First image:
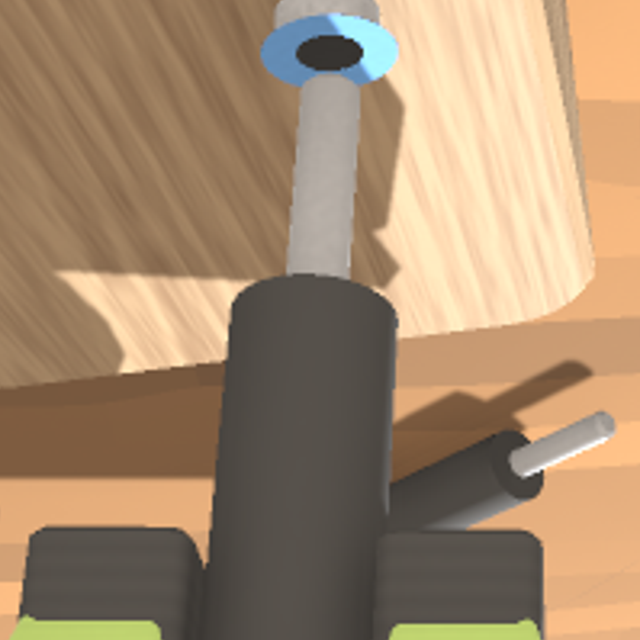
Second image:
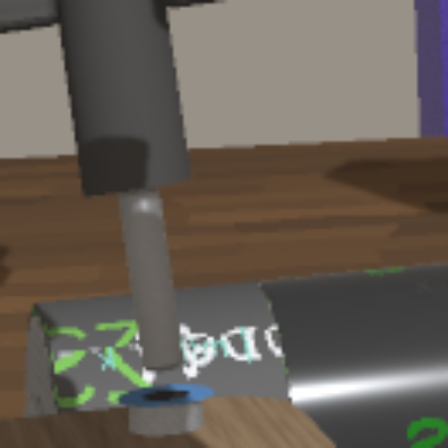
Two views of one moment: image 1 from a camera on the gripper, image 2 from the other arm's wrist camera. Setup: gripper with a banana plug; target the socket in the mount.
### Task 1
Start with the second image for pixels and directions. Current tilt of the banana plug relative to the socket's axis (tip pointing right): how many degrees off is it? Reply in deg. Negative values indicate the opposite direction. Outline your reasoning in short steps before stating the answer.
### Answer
Tip at (164, 369)
30 mm back along its center line: (120, 67)
If it were straight, that would be at (152, 64)
The difference has a component of 32.1 px left
At about 10.41 px/mm, that's 32.1 / 10.41 = 3.1 mm
Its rear end leans asin(3.1 / 30) = 6° that way, so its tip points right
Answer: 6
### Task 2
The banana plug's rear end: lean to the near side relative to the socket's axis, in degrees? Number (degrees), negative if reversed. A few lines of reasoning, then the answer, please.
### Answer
If it were straight, the banana plug would be seen about 78° from end-on
It's seen about 83° from end-on
Its rear end leans 83 - 78 = 5° to the far side, so its tip points to the near side
Answer: -5
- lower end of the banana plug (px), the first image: (331, 85)
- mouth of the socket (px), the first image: (329, 52)
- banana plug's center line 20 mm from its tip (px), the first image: (312, 344)
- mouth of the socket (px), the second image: (165, 395)
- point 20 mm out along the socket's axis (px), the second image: (157, 192)
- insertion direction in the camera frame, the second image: [0.04, 1.00, 0.01]
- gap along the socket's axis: 2.6 mm
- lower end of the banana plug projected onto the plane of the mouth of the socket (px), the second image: (165, 395)
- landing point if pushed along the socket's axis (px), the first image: (329, 52)
